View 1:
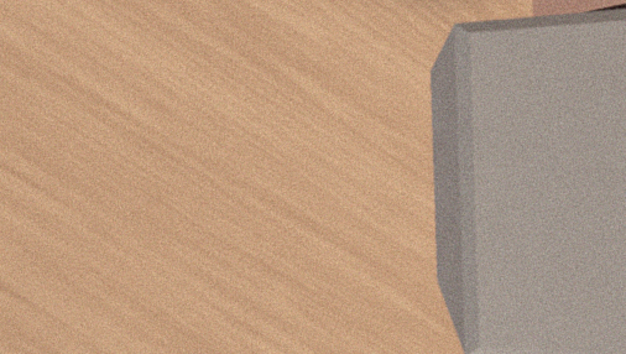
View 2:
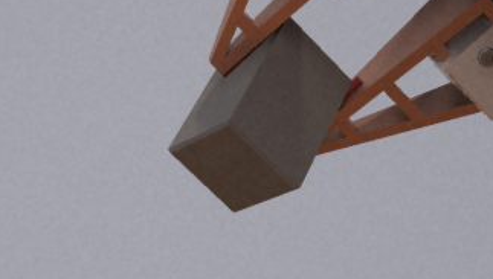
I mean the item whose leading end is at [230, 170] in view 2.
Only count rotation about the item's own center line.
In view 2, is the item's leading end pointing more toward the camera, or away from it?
toward
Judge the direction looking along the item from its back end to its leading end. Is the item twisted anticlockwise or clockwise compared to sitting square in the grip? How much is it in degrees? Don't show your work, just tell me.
anticlockwise, 2 degrees
